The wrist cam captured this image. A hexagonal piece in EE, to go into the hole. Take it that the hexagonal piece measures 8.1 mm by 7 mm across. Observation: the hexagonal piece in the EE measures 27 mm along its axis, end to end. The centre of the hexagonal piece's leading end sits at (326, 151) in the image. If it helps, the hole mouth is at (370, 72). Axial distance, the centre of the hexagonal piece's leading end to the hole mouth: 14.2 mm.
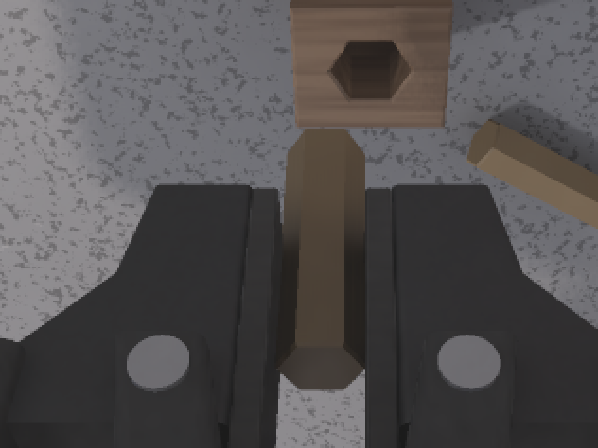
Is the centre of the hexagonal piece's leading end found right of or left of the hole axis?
left
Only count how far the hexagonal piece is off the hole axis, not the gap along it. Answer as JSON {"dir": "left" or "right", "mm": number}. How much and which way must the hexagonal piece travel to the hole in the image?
{"dir": "right", "mm": 4.8}
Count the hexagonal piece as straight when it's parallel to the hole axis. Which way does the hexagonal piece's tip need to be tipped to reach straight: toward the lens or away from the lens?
Away from the lens, by 4°.
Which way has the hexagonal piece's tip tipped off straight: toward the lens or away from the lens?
Toward the lens, by 4°.
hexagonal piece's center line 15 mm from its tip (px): (323, 261)
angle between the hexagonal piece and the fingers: 2°
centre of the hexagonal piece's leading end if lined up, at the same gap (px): (372, 150)
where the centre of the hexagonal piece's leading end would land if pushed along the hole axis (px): (328, 73)
